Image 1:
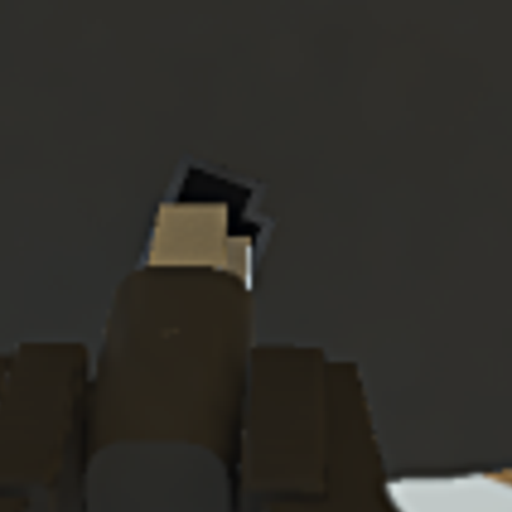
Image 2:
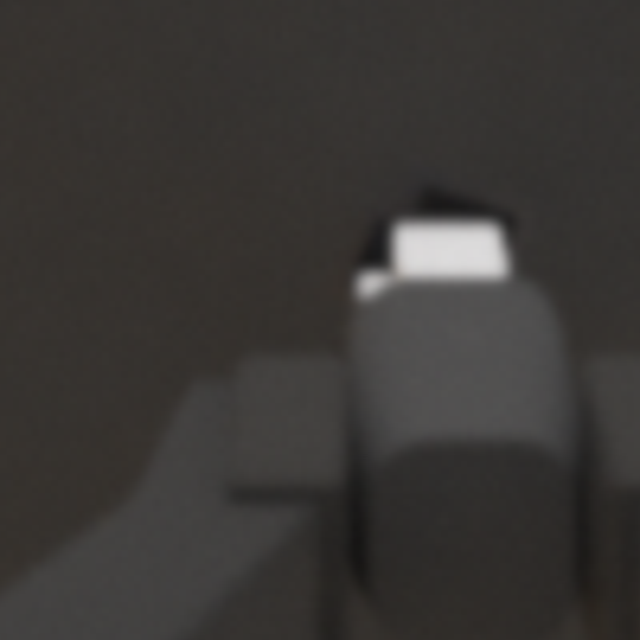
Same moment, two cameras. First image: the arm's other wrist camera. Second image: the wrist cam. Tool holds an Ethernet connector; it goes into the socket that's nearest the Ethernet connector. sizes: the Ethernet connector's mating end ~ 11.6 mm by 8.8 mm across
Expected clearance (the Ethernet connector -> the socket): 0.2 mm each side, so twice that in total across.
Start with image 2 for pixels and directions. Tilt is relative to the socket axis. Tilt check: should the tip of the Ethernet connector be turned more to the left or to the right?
left
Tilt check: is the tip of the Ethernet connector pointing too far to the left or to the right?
right
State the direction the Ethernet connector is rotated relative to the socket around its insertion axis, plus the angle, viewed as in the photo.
counterclockwise, 21°
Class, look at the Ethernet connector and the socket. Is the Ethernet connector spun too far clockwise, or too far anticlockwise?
anticlockwise
